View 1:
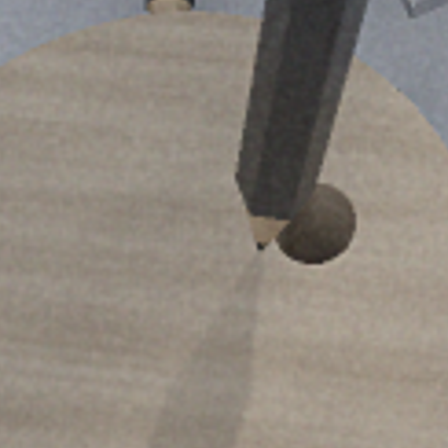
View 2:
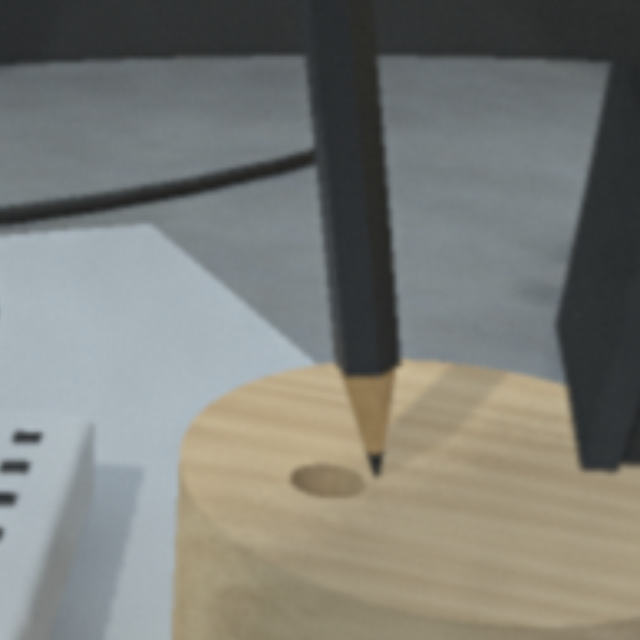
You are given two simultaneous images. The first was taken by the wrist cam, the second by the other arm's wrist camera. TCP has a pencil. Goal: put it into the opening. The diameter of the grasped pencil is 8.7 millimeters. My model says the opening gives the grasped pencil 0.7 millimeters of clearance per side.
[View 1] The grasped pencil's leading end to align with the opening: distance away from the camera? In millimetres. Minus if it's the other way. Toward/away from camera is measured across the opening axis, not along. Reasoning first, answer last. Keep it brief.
View 1: lower end at [261, 247], opening at [314, 222]
View 2: lower end at [376, 475], opening at [328, 480]
Let g be the gap along the axis, d the offset away from view 1's camera, and s the offset to the right in view 1
s ≈ -6.6 mm
In view 1 it looks -1.9 mm out along the axis: 0.39 g + 0.92 d + 0.05 s = -1.9
In view 2 it looks 1.3 mm out along the axis: 0.89 g - 0.44 d - 0.05 s = 1.3
Solving: g = 0.2 mm, d = -1.8 mm
Answer: 1.8
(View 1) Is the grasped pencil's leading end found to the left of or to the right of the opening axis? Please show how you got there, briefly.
Lower end at [261, 247], opening at [314, 222]
Gap along the axis ≈ 0.2 mm
Pushed straight in, it lands at [261, 248]
Its miss has a component of 56.6 px to the left
Scale that way ≈ 8.52 px/mm
Offset = 56.6 / 8.52 = 6.6 mm
Answer: left
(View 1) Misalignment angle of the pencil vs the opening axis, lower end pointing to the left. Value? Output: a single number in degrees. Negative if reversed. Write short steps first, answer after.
Lower end at [261, 247]
30 mm back along its center line: [289, 120]
If it were straight, that would be at [236, 127]
The difference has a component of 53.7 px to the right
At about 10.24 px/mm, that's 53.7 / 10.24 = 5.2 mm
Its tail end leans asin(5.2 / 30) = 10° that way, so its lower end points to the left
Answer: 10
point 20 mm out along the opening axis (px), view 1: [305, 145]
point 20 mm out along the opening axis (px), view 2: [342, 339]
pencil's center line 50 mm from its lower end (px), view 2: [345, 105]
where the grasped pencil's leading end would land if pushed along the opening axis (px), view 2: [376, 477]
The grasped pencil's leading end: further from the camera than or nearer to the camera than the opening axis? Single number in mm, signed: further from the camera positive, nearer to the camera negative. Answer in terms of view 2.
2.7
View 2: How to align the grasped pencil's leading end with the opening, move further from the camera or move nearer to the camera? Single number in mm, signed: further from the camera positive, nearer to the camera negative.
-2.7
